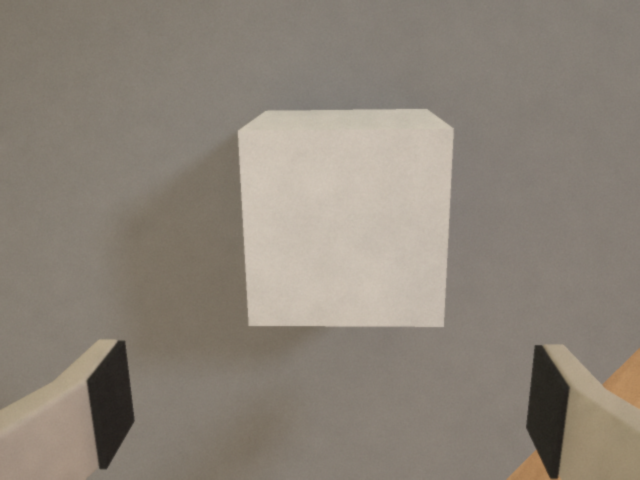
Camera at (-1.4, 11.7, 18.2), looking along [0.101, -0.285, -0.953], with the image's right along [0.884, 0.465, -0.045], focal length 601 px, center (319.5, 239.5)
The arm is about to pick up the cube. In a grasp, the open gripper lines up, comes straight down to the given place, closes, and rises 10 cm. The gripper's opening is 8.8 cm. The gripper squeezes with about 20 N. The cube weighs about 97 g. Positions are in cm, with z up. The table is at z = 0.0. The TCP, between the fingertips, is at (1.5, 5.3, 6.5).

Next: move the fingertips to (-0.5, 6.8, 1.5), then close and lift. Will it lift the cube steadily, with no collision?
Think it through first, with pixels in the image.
Open fingertips: (142, 223) and (446, 223)
Their height above the table: 1.5 cm
Way in: clear.
The fingers overlap it by 3.2 cm from their tips.
Width at the pads: 4.7 cm
Once gripped, the pads press on it head-on.
Weight: about 97 g
Center of mass: (345, 207), 0.7 cm horizontally from the middle of where it's gripped
The pads can hold that.
Answer: Yes

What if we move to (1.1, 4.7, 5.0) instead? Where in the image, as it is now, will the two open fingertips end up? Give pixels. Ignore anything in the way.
(126, 364) and (483, 369)
